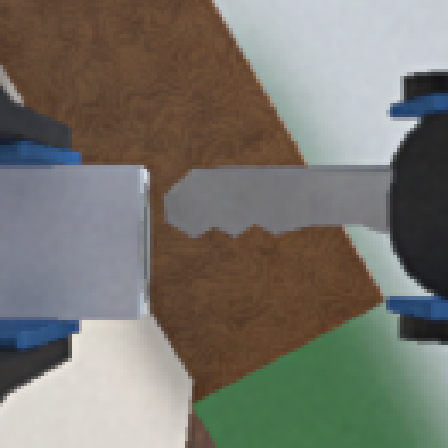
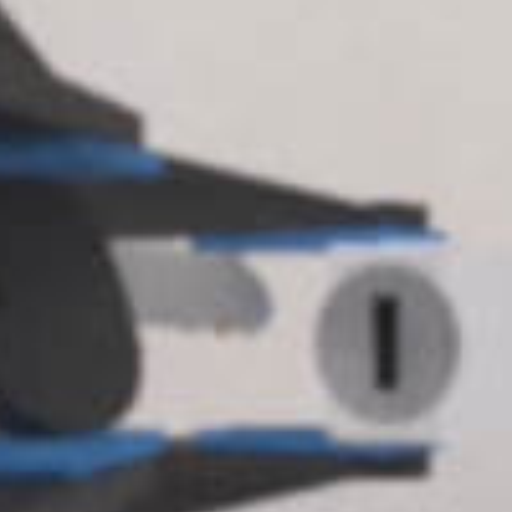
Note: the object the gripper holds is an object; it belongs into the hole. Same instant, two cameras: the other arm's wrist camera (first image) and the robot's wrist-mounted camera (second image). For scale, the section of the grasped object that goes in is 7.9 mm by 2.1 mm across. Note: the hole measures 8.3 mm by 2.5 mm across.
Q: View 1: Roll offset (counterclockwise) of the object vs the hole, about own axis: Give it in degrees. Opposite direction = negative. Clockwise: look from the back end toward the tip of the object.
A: 22
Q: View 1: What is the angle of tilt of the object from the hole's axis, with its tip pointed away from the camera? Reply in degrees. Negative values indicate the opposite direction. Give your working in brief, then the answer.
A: If it were straight, the object would be seen about 86° from end-on
It's seen about 86° from end-on
Its back end leans 86 - 86 = 0°
So: 0
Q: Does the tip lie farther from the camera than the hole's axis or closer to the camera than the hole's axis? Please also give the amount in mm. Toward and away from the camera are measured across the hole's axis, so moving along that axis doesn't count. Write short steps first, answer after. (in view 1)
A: View 1: tip at (165, 207), hole at (145, 242)
View 2: tip at (260, 300), hole at (385, 343)
Let g be the gap along the axis, d the offset away from view 1's camera, and s the offset downward in view 1
s ≈ -3.8 mm
In view 1 it looks 2.1 mm out along the axis: 1.0 g + 0.08 d = 2.1
In view 2 it looks 10.6 mm out along the axis: 0.44 g - 0.9 d + 0.04 s = 10.6
Solving: g = 2.9 mm, d = -10.5 mm
So: 10.5 mm closer
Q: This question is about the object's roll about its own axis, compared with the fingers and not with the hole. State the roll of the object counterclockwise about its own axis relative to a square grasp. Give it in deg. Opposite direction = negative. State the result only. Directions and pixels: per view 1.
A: 23
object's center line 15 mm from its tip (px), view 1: (308, 205)
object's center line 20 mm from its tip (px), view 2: (133, 297)
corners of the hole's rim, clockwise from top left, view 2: (372, 295), (398, 294), (399, 392), (373, 391)
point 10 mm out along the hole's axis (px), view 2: (331, 346)
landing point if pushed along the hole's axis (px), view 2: (277, 300)
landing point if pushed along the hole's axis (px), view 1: (138, 207)
